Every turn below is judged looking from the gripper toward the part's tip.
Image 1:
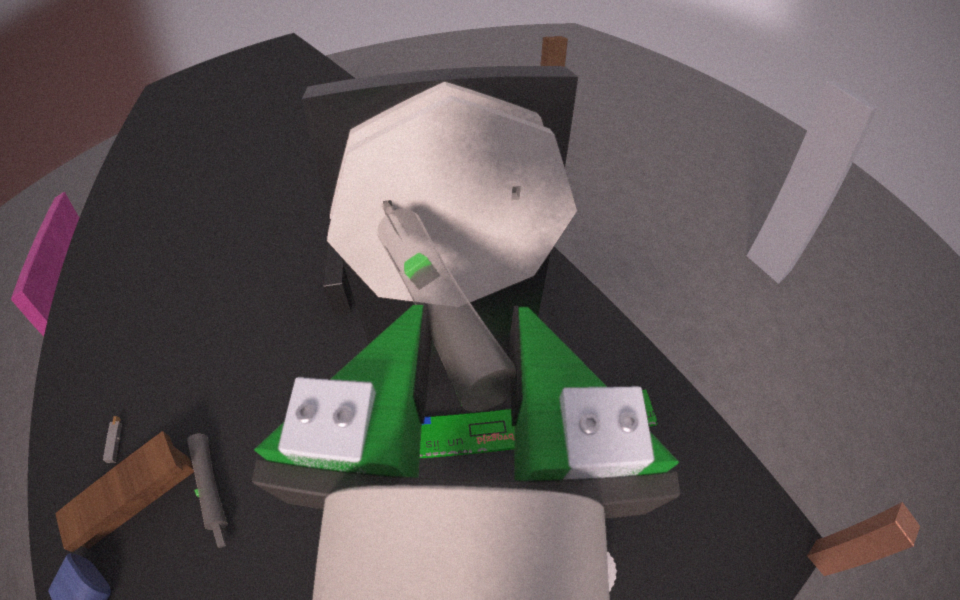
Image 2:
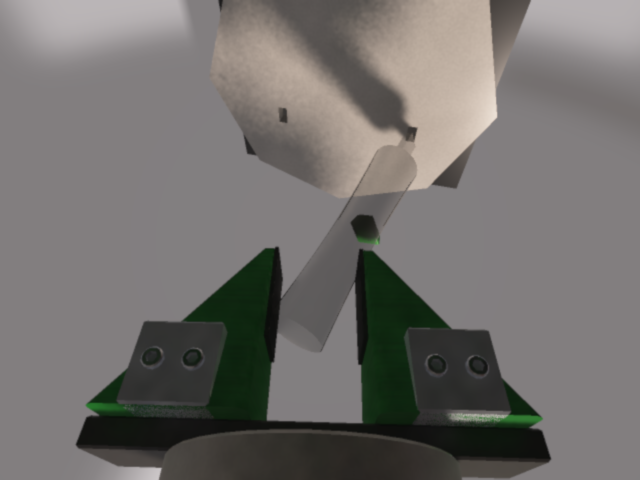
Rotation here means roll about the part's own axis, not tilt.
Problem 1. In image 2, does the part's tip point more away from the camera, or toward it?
away

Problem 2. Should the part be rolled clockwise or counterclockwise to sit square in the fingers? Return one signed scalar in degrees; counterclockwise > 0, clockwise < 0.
-23.7

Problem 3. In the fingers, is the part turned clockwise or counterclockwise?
counterclockwise
